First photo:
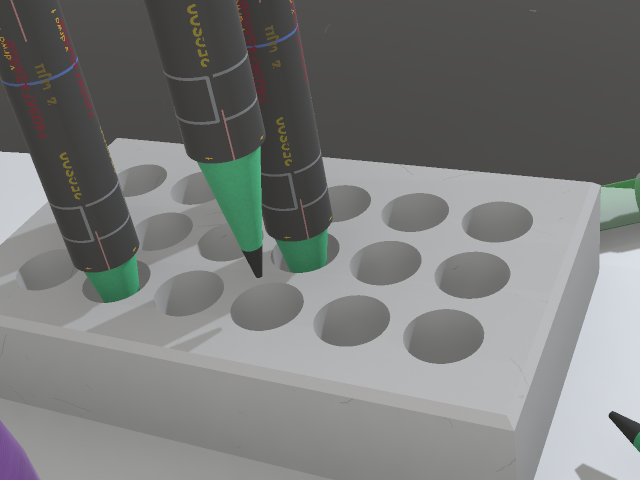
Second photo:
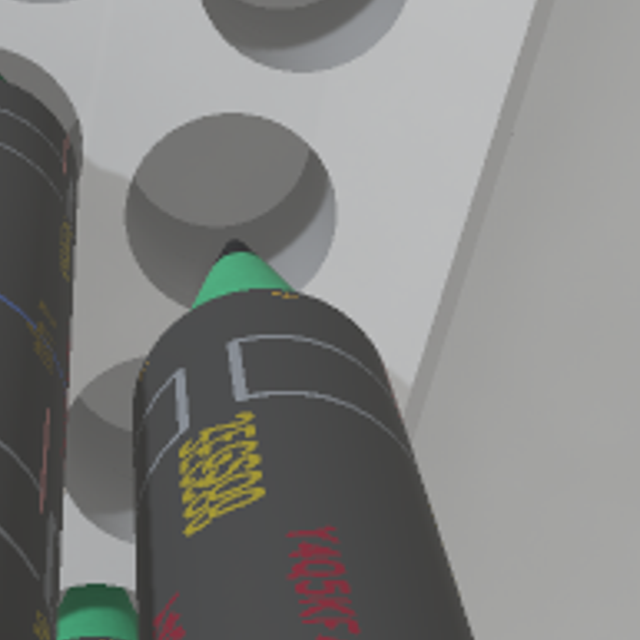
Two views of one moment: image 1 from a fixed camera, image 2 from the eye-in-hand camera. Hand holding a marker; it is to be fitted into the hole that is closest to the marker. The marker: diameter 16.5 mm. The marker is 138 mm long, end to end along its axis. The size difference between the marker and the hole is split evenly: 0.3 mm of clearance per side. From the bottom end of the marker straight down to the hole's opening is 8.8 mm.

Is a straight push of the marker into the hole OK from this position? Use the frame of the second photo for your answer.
Yes. It's lined up and straight, so push it straight in.
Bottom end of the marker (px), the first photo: (259, 275)
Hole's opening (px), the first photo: (266, 305)
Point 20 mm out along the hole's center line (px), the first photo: (249, 235)
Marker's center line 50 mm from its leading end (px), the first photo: (208, 74)
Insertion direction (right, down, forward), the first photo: [0.15, 0.80, 0.58]
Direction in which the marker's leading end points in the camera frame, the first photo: [0.15, 0.80, 0.58]
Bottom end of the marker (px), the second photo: (234, 249)
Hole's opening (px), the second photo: (230, 215)
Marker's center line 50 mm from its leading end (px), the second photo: (279, 509)
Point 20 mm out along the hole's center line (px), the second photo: (244, 293)
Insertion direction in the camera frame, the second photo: [-0.03, -0.27, 0.96]
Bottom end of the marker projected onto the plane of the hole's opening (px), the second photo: (229, 217)
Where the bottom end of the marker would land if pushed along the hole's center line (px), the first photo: (266, 305)
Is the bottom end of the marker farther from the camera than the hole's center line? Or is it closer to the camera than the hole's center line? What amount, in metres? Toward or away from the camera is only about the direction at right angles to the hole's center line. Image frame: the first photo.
Farther, 0.0002 m
